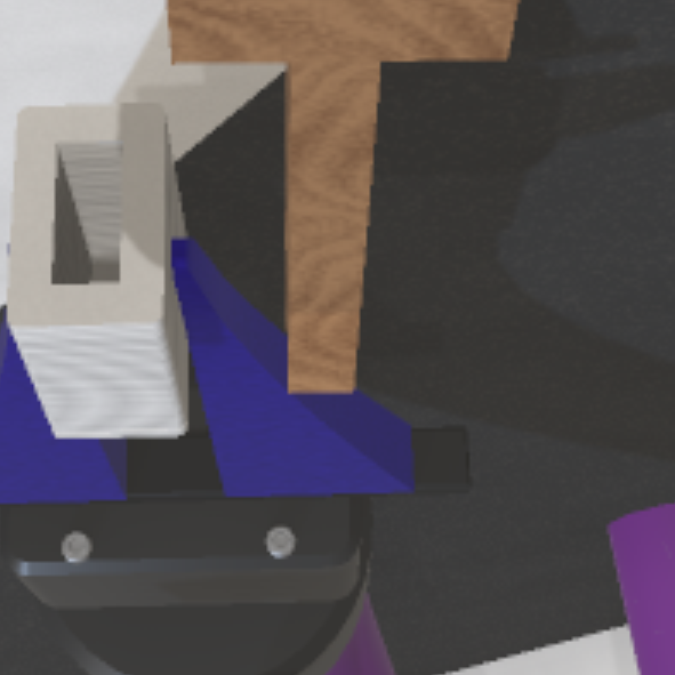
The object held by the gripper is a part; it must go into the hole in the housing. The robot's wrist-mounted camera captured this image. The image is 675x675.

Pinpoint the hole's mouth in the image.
[87, 211]
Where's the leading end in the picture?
[318, 316]
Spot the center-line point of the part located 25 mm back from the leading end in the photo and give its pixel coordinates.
[323, 195]
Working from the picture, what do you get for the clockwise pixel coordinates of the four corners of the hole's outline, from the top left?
[57, 142], [122, 140], [119, 282], [51, 284]
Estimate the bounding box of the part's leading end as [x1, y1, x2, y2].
[285, 243, 353, 393]
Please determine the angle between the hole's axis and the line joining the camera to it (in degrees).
26
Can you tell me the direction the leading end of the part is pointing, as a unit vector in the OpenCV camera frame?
[0.02, 0.56, 0.83]
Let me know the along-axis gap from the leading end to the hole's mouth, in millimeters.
11
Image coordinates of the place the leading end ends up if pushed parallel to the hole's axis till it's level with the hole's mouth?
[319, 357]
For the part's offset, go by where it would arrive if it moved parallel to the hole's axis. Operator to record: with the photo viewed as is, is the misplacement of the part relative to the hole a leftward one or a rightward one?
Rightward
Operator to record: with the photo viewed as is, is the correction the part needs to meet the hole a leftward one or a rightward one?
Leftward
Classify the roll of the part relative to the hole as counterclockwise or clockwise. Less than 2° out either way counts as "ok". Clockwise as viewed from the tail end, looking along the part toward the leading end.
ok
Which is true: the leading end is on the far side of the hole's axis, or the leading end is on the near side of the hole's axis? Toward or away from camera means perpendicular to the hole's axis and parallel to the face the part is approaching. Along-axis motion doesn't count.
near side
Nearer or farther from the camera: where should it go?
farther
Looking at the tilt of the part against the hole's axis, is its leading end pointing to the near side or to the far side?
near side
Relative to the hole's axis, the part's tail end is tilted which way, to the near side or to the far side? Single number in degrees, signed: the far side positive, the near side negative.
2
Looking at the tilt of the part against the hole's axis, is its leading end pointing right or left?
left
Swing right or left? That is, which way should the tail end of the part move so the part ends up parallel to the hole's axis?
left
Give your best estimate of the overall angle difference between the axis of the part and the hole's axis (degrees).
3
